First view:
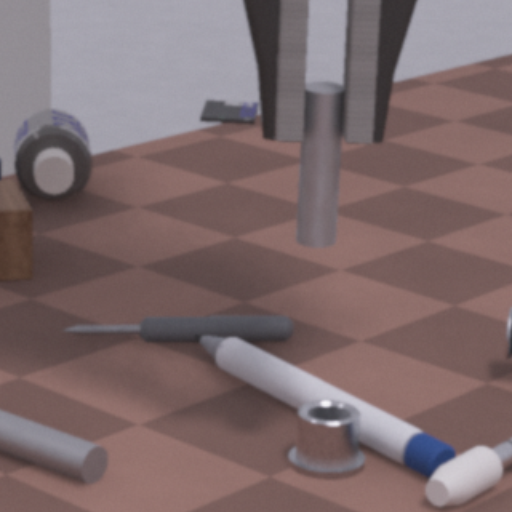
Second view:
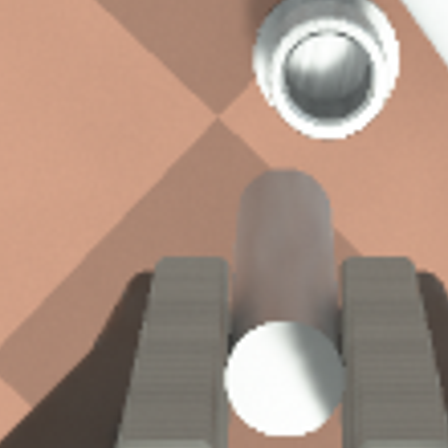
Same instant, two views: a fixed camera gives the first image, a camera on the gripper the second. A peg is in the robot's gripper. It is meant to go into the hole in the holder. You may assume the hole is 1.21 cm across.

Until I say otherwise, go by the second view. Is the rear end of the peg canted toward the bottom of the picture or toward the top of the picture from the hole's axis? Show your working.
Leading end at (284, 214)
30 mm back along its center line: (284, 323)
If it were straight, that would be at (284, 307)
The difference has a component of 17.0 px toward the bottom of the picture
At about 10.38 px/mm, that's 17.0 / 10.38 = 1.6 mm
Its rear end leans asin(1.6 / 30) = 3° that way, so its leading end points toward the top of the picture
So: down
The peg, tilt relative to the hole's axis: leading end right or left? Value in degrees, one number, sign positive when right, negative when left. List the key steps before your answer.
Leading end at (284, 214)
30 mm back along its center line: (284, 323)
If it were straight, that would be at (284, 307)
The difference has a component of 0.7 px right
At about 10.38 px/mm, that's 0.7 / 10.38 = 0.1 mm
Its rear end leans asin(0.1 / 30) = 0° that way
So: 0
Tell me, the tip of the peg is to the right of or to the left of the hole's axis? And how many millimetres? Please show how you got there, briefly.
Leading end at (284, 214), hole at (328, 79)
Gap along the axis ≈ 50.4 mm
Pushed straight in, it lands at (284, 107)
Its miss has a component of 43.9 px left
Scale that way ≈ 7.11 px/mm
Offset = 43.9 / 7.11 = 6.2 mm
So: left, 6.2 mm
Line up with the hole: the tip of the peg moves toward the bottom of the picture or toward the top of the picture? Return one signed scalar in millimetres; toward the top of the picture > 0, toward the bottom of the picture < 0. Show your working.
Leading end at (284, 214), hole at (328, 79)
Gap along the axis ≈ 50.4 mm
Pushed straight in, it lands at (284, 107)
Its miss has a component of 28.6 px toward the bottom of the picture
Scale that way ≈ 7.11 px/mm
Offset = 28.6 / 7.11 = 4.0 mm
So: +4.0
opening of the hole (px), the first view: (329, 411)
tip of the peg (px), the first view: (315, 240)
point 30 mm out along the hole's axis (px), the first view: (334, 308)
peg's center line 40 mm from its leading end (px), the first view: (323, 94)
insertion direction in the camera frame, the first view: [-0.04, 0.93, 0.37]
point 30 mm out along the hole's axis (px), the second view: (334, 133)
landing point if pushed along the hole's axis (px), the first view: (307, 416)
